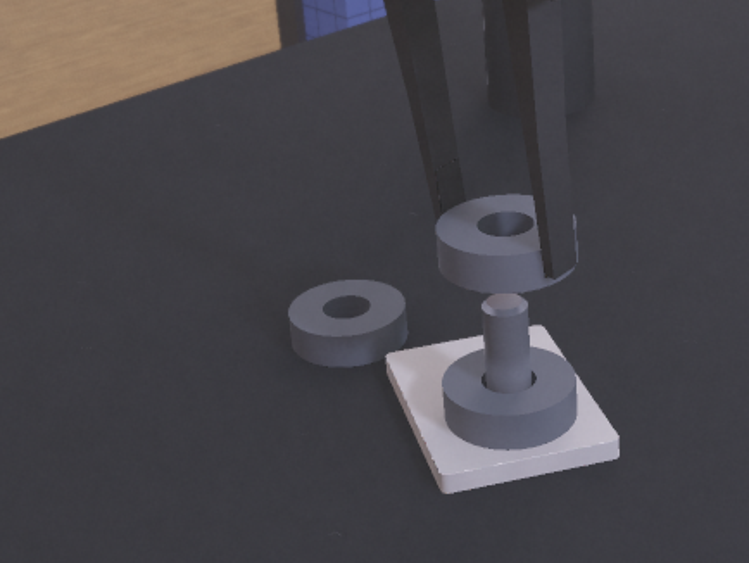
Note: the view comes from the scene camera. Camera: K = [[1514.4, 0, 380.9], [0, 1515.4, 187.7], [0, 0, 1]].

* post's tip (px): x=504, y=300
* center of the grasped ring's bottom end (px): x=507, y=261
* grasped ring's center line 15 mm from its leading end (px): x=505, y=226
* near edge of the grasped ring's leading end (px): x=509, y=294
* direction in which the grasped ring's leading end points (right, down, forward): [0.08, 0.91, 0.41]
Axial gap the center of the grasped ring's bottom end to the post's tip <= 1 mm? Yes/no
no
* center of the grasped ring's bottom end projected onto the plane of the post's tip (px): x=509, y=299
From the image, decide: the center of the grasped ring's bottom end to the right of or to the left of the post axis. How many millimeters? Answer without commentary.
right, 2.1 mm
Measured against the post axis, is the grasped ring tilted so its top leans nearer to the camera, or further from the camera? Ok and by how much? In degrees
0 deg
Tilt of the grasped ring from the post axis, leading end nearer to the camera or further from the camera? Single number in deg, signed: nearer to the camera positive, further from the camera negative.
0
